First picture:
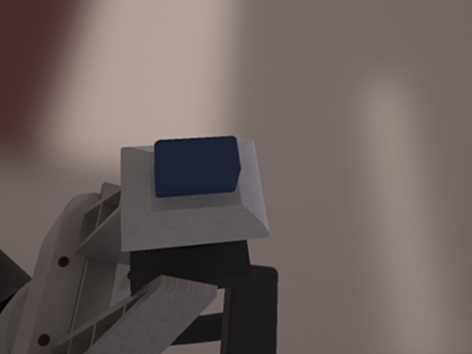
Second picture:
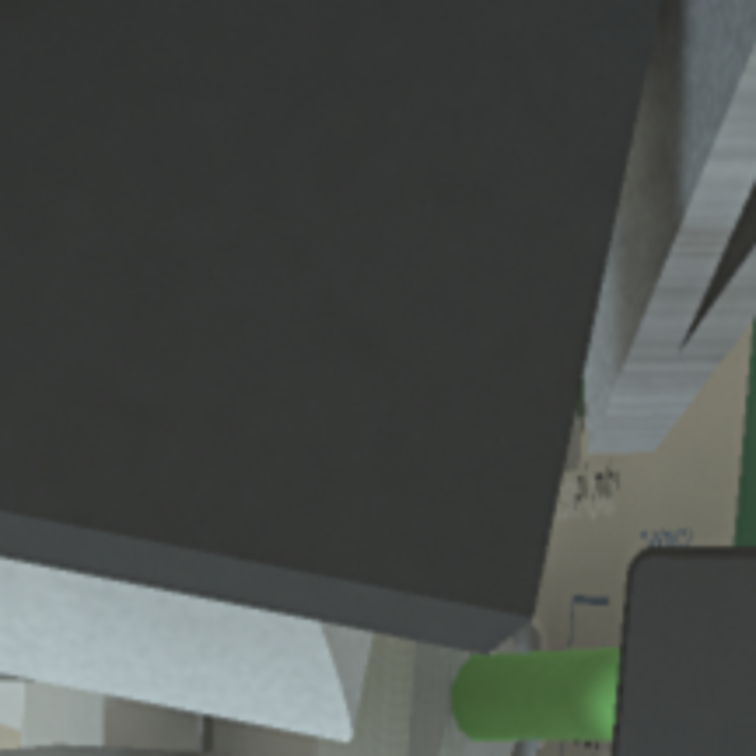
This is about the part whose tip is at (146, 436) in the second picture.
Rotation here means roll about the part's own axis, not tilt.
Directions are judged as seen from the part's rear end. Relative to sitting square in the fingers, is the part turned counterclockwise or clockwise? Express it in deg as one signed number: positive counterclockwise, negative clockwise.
-11

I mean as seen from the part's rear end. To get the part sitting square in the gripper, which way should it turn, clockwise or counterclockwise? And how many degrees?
counterclockwise, 11°

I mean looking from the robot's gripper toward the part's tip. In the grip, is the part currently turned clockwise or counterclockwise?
clockwise
